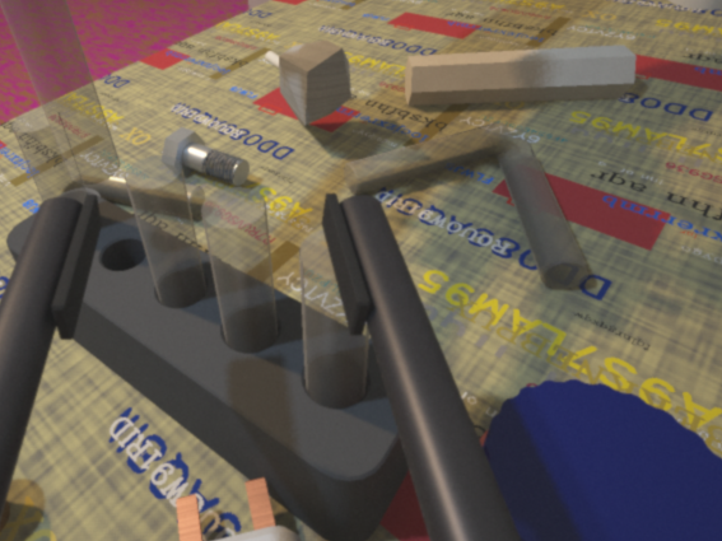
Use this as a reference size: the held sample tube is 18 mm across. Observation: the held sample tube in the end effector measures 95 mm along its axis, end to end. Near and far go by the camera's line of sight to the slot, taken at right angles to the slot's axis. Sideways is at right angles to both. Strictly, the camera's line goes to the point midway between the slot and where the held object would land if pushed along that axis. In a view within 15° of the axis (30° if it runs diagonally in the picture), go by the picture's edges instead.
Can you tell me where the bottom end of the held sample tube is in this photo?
(96, 171)

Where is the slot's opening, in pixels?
(123, 252)

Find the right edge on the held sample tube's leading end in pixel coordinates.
(118, 164)

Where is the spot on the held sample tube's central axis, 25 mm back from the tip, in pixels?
(73, 109)

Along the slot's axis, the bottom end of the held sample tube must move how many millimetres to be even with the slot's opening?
40.0 mm

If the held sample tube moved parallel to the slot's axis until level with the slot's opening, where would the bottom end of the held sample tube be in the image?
(122, 252)

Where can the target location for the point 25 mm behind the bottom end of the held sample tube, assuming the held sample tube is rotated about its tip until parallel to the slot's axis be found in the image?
(76, 109)

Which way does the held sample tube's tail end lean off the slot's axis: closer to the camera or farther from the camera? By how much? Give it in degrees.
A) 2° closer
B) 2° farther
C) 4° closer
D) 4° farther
B

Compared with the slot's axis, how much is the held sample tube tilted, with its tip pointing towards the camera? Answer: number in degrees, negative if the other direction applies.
2

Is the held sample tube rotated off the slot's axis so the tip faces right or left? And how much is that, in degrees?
2° right

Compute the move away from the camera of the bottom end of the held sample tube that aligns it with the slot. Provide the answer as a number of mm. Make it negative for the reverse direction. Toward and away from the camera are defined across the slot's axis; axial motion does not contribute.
-0.8

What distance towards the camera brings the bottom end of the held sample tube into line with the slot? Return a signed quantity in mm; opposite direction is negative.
0.8

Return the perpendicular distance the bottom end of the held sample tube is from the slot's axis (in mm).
1.0
